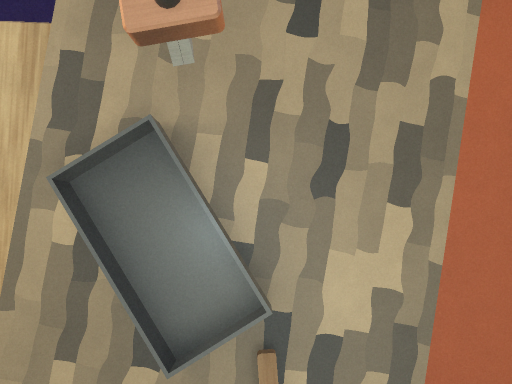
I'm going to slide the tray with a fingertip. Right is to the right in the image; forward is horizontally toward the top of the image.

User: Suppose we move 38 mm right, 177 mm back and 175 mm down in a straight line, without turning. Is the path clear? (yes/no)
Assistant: no
